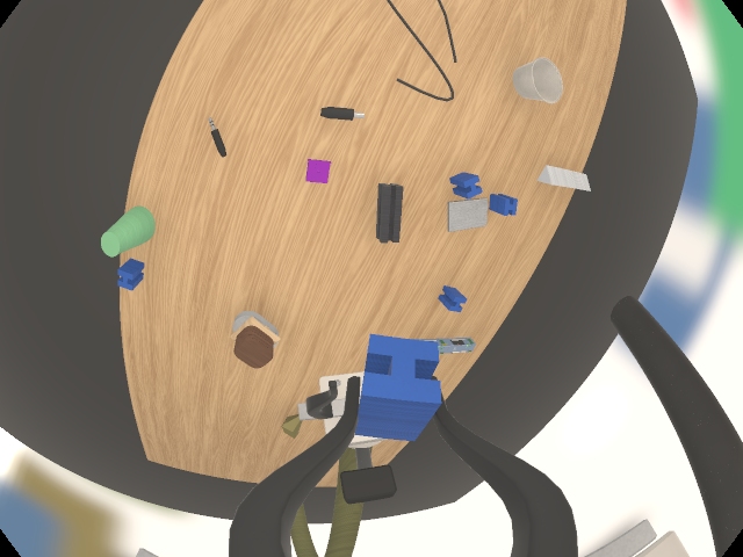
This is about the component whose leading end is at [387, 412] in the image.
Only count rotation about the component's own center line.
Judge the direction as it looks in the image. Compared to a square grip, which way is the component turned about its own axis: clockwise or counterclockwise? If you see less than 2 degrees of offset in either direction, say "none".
clockwise
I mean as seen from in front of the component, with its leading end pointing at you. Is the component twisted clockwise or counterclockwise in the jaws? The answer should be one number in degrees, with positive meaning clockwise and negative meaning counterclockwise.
-6.0
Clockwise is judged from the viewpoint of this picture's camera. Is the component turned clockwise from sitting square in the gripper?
yes
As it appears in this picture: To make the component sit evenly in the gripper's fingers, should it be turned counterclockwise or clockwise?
counterclockwise
